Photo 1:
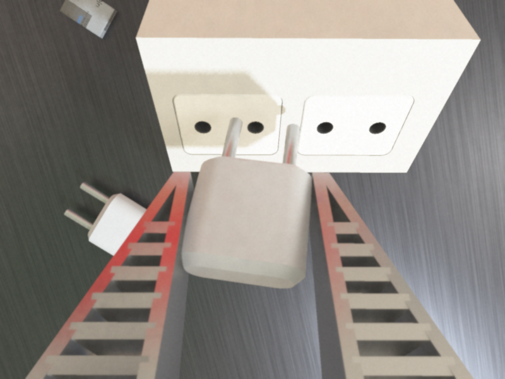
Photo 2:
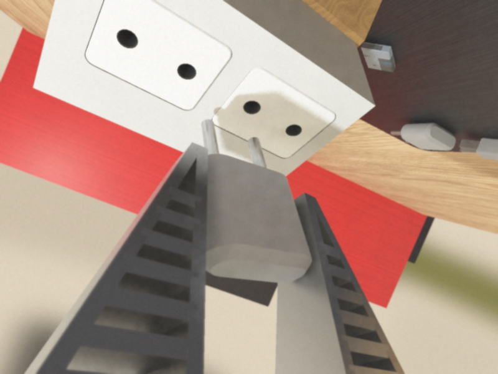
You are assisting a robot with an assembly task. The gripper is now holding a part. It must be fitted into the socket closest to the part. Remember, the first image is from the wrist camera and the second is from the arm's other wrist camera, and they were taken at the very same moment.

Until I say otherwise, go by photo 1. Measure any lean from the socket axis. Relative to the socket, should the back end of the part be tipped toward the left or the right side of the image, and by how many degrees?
Toward the right side, 8.1 degrees
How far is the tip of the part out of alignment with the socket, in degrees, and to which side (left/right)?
8.1 degrees, right
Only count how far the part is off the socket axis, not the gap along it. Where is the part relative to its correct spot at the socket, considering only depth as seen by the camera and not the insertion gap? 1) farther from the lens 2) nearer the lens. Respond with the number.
2
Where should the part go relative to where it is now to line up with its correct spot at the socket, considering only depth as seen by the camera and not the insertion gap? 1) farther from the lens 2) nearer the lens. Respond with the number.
1
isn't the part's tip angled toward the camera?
yes
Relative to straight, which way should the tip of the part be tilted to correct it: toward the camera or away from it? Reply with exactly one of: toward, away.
away
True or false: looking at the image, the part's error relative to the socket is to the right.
True
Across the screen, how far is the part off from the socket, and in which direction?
12.2 mm to the right
